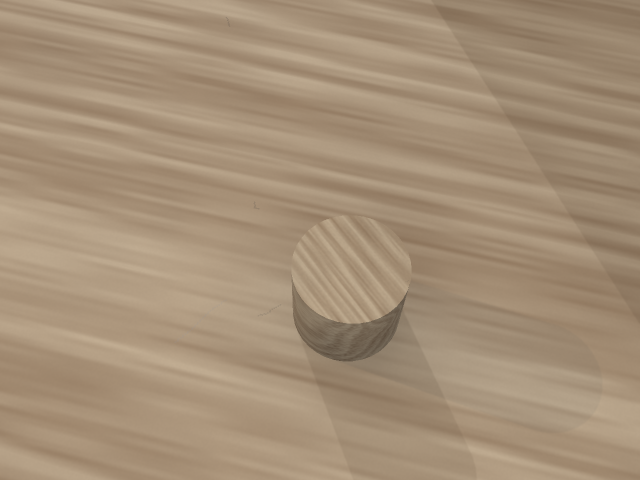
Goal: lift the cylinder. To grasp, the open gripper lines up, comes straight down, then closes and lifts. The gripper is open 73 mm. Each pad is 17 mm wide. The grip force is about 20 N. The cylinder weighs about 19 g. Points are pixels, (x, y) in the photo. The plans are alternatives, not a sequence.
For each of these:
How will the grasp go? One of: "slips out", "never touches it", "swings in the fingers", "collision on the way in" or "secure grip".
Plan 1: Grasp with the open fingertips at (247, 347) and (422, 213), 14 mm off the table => secure grip
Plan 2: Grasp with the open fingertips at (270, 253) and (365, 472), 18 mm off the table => slips out
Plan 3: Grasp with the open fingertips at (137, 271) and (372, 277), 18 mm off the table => collision on the way in
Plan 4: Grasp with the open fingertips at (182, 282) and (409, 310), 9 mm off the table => secure grip
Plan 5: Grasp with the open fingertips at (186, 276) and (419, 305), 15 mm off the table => secure grip
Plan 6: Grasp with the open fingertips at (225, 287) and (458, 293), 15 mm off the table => secure grip
